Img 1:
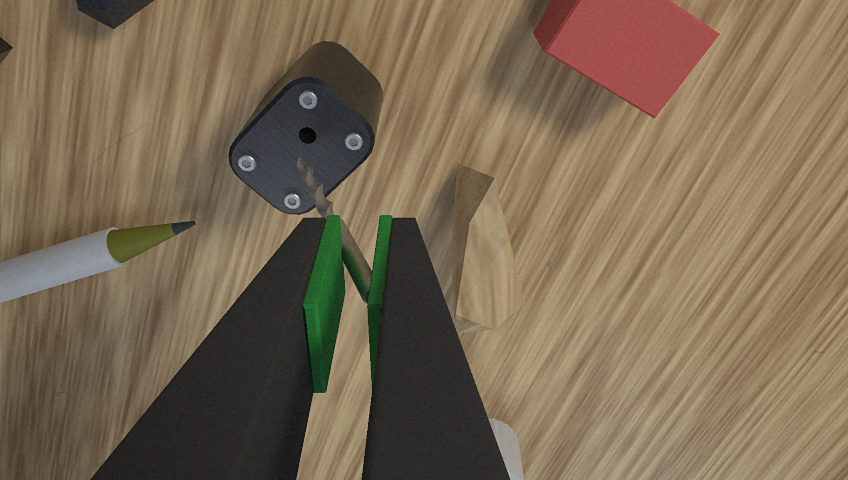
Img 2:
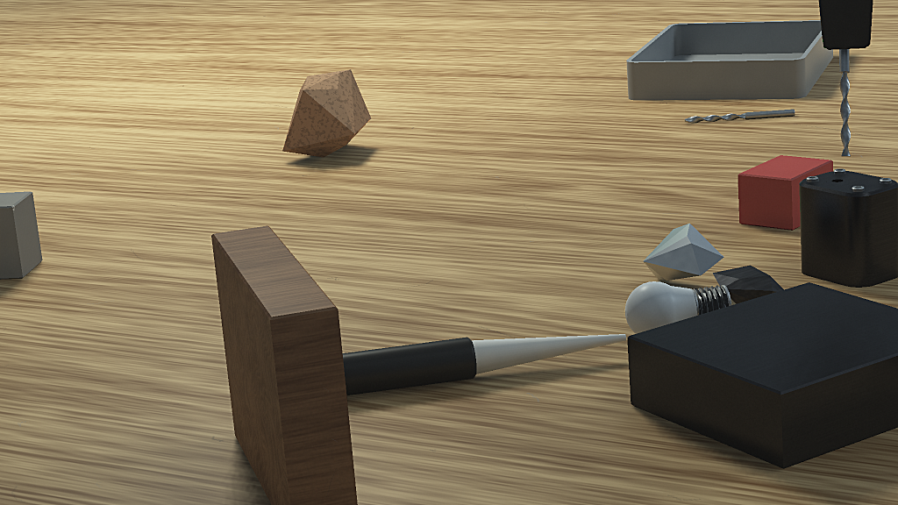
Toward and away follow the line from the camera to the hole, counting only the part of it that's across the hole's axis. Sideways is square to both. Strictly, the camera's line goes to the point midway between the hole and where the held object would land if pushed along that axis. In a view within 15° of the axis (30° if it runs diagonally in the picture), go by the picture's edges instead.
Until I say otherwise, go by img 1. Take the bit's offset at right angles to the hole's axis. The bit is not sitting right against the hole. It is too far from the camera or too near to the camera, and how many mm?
Too far from the camera, by 3 mm.
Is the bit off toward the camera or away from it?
away
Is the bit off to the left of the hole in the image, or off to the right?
It's off to the right.
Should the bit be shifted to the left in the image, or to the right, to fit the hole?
It should be shifted to the left.
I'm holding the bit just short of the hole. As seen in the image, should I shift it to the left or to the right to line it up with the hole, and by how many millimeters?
To the left, 1 mm
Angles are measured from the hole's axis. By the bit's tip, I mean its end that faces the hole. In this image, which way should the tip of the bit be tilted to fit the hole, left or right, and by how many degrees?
Right, 19 degrees
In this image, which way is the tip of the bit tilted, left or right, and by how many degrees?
Left, 19 degrees
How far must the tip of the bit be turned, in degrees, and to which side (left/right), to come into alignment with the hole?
19 degrees, right
